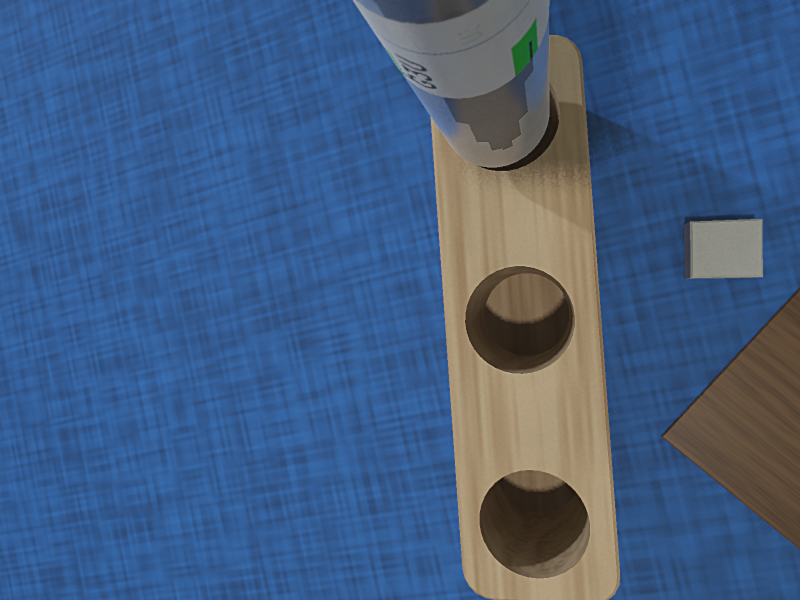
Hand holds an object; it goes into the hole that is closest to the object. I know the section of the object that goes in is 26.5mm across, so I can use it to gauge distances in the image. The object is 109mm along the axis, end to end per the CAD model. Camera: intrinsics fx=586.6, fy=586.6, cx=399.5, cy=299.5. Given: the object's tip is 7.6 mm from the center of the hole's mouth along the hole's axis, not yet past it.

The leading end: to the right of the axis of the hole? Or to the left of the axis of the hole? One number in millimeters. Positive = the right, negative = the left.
-2

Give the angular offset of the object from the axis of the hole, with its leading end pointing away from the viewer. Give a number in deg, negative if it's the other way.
0

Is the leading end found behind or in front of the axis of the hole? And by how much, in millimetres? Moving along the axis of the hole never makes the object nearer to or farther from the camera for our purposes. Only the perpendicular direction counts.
1 mm in front

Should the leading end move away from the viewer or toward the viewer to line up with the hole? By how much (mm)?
1 mm away

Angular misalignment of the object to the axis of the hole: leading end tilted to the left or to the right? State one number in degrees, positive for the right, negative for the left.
0

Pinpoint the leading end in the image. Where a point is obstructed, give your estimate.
x=495, y=115

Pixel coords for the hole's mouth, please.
x=504, y=117

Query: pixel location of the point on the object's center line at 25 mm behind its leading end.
x=484, y=79

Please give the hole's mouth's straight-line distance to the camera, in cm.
16.4 cm

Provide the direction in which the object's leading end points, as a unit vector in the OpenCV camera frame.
[0.25, -0.01, 0.97]

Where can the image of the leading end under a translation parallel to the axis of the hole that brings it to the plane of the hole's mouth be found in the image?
x=497, y=124

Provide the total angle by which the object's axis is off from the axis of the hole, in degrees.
0
